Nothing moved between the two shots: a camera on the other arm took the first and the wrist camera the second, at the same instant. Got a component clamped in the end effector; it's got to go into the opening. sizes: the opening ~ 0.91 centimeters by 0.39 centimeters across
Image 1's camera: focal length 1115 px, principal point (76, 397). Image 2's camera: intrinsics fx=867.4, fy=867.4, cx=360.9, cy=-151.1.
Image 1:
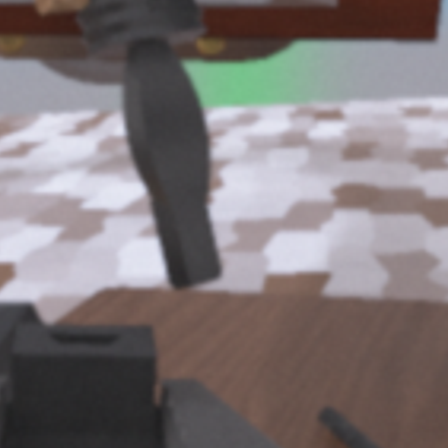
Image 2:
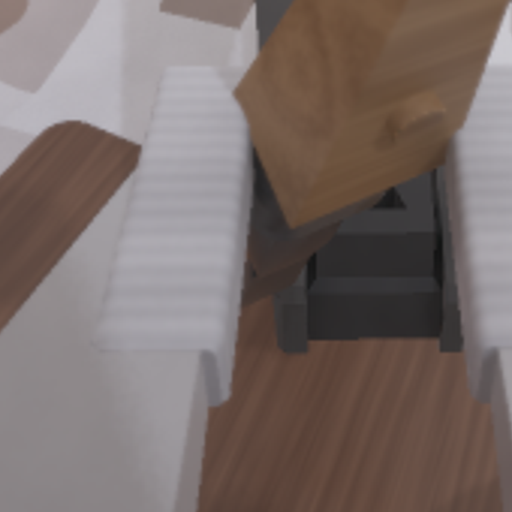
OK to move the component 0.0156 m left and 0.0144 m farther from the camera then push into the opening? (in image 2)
No. That move goes the wrong way. Swing the component's rear end 14° left and 14° farther from the camera, pivoting on its tip. Turn it 29° clockwise, as seen from its rear end. Move the component 0.0156 m right and 0.0144 m farther from the camera. Then slide it straight in.
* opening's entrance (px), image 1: (84, 339)
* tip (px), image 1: (201, 283)
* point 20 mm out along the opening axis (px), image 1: (88, 168)
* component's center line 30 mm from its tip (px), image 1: (148, 50)
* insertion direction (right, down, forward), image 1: [-0.01, 0.93, 0.37]
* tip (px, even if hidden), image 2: (259, 288)
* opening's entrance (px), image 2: (374, 198)
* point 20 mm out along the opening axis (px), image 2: (376, 96)
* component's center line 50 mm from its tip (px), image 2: (365, 81)
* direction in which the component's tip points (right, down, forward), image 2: [-0.26, 0.70, 0.67]
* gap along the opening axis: 0.0026 m
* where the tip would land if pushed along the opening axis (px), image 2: (260, 301)
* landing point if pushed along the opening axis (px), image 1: (200, 303)

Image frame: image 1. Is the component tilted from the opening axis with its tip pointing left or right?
right
